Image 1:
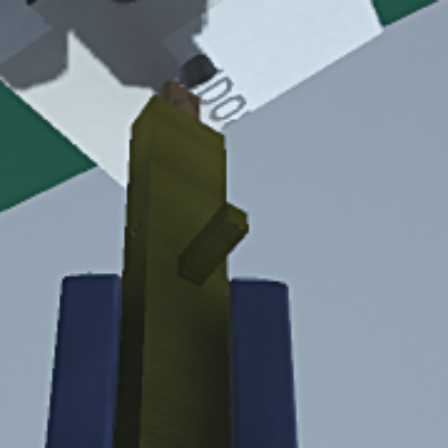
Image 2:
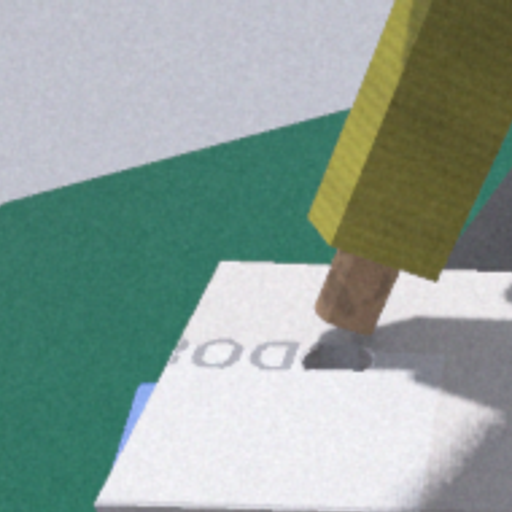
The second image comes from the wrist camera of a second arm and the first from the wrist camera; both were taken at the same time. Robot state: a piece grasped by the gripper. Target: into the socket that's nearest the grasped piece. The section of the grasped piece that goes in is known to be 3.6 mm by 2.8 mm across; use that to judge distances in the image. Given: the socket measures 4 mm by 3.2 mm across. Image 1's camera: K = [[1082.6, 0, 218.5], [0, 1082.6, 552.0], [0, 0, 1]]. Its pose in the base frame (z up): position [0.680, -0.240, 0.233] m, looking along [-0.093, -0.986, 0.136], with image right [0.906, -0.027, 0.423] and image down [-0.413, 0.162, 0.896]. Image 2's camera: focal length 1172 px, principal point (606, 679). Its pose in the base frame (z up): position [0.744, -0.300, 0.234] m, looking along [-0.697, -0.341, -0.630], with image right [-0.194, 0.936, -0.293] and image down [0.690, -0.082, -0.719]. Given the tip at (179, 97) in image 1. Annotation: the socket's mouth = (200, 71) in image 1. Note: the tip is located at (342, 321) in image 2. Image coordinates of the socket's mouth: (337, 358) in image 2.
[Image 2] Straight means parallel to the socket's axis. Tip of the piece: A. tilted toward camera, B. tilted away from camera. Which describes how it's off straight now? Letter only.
A

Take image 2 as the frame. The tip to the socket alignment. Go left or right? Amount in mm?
0.5 mm left

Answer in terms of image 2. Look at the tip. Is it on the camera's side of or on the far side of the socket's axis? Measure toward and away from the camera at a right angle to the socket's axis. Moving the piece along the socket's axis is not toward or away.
far side

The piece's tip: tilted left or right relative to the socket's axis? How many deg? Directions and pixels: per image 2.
28° left

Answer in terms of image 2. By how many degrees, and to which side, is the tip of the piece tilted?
28° to the left

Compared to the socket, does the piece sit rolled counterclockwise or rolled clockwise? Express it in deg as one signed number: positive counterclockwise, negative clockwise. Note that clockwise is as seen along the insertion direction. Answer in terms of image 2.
29

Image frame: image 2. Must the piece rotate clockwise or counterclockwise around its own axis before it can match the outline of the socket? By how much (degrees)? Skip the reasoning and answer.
29° clockwise
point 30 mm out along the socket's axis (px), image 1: (335, 387)
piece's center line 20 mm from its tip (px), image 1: (176, 261)
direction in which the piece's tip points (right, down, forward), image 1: [-0.01, -0.84, 0.55]
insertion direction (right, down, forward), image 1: [-0.36, -0.91, 0.20]
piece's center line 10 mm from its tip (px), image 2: (413, 159)
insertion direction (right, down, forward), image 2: [-0.05, 0.73, 0.68]
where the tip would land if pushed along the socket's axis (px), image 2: (344, 338)
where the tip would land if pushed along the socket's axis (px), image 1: (174, 87)
